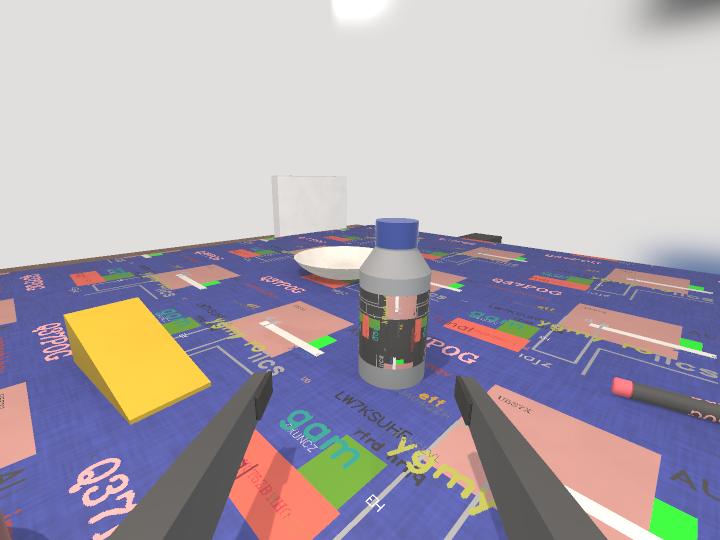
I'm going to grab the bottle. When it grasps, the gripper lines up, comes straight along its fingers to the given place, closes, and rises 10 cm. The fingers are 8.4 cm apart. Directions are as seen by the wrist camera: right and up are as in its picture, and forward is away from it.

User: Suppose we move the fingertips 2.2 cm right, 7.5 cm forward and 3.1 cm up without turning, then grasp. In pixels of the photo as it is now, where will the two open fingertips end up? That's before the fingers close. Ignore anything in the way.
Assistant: (333, 300) and (457, 302)

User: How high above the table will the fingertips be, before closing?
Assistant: 5.5 cm

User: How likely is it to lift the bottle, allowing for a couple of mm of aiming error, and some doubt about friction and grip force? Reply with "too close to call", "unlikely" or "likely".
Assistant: likely
